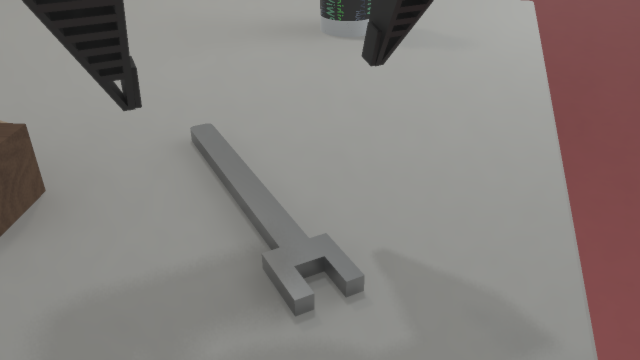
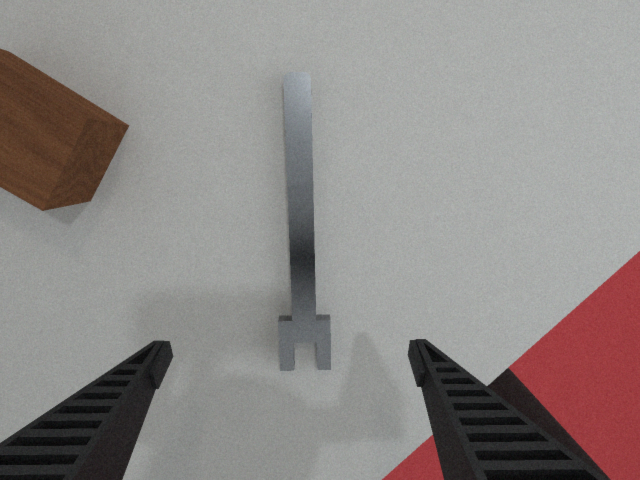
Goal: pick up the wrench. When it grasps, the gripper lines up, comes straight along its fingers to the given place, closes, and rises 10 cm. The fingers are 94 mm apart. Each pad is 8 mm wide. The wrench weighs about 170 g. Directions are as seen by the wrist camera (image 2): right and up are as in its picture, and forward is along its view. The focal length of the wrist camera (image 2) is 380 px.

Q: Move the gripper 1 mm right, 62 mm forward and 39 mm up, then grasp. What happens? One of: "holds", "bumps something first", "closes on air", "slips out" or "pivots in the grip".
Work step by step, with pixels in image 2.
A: Open fingertips: [216, 247] and [383, 246]
Their height above the table: 6 mm
Way in: clear.
The fingers overlap it by 3 mm from their tips.
Width at the pads: 13 mm
Once gripped, the pads press on it head-on.
Weight: about 170 g
Center of mass: [302, 245]
The pads can hold that.
Answer: holds

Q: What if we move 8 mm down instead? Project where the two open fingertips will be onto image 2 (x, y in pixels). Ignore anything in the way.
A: [172, 368] and [408, 366]

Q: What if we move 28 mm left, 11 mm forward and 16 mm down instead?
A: [115, 379] and [336, 378]

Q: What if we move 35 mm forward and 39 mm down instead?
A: [199, 408] and [391, 407]

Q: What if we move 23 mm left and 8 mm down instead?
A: [113, 369] and [349, 367]

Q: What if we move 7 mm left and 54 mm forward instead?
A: [197, 319] and [371, 318]

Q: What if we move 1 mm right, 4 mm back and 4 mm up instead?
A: [171, 340] and [414, 338]
